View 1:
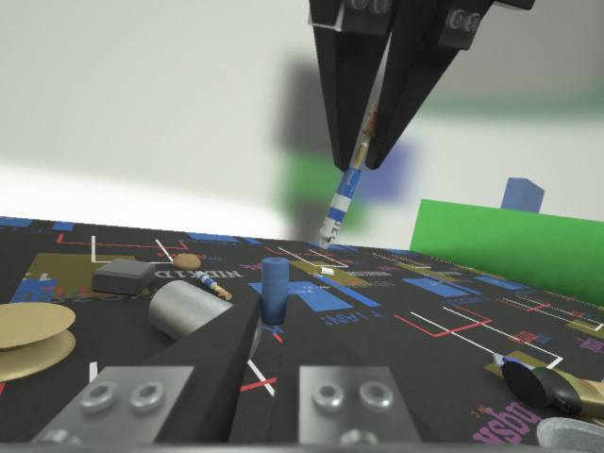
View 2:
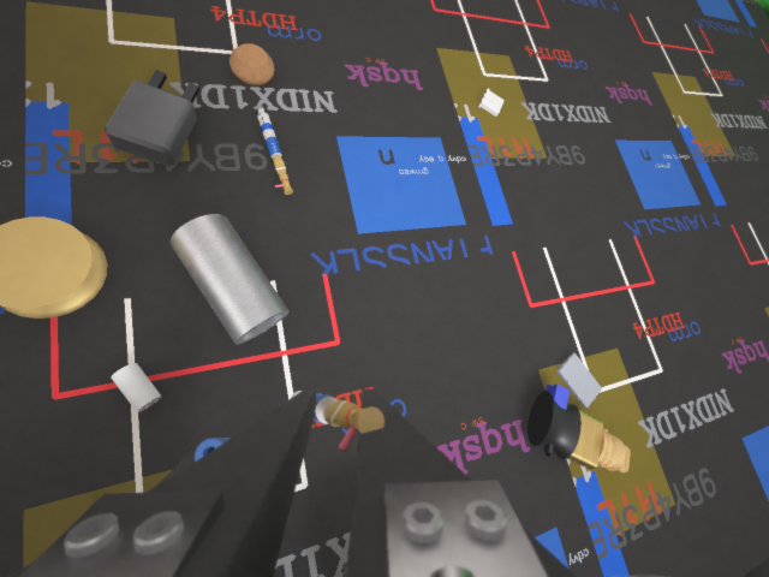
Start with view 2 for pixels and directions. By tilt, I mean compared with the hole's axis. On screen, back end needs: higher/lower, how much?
Higher, 8°
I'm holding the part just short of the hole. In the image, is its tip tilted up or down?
Up
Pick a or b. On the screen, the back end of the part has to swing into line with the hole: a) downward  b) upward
b
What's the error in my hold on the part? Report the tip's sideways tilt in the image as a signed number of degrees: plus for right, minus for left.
-18°
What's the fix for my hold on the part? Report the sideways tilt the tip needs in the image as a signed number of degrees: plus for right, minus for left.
18°
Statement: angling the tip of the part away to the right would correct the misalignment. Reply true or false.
true
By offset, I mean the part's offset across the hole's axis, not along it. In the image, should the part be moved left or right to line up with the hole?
Left
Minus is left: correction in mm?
-29.4 mm
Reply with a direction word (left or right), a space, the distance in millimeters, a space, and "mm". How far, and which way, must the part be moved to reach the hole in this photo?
left 29.4 mm
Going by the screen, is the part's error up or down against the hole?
The error is up on the screen.
